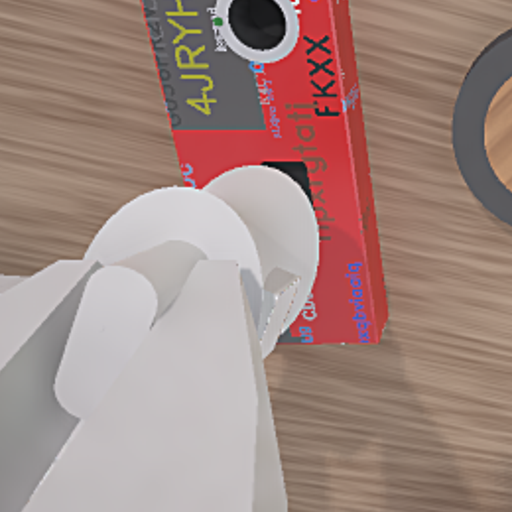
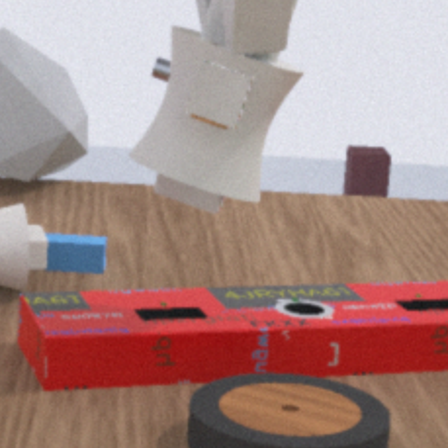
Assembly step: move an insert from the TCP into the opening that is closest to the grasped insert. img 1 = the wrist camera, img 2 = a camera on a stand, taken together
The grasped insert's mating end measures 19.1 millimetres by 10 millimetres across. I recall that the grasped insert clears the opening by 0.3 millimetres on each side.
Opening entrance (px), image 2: (171, 313)
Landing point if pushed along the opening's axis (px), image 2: (179, 315)
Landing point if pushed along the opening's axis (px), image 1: (298, 194)
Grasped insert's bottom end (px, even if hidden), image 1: (254, 256)
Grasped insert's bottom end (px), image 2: (186, 200)
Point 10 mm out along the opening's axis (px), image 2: (173, 279)

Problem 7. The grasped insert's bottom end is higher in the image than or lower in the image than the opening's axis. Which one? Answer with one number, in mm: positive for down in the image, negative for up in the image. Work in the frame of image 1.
-1.8

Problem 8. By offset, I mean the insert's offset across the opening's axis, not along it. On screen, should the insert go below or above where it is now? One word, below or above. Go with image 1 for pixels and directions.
below
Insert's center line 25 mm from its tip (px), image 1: (210, 282)
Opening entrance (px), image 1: (289, 201)

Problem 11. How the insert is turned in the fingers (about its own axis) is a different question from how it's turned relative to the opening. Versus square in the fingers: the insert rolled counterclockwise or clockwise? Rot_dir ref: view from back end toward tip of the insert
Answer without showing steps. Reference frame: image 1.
Clockwise

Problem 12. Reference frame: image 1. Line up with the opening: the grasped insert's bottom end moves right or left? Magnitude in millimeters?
2.3 mm left

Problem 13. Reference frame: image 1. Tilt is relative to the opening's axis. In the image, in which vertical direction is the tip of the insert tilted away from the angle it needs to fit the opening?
Down
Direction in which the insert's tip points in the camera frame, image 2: [-0.33, 0.93, 0.19]

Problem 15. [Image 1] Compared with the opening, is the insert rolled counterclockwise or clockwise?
Clockwise

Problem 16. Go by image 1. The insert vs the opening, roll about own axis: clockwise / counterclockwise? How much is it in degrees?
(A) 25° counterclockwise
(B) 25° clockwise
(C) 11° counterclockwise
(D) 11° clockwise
B
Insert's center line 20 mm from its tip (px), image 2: (209, 132)
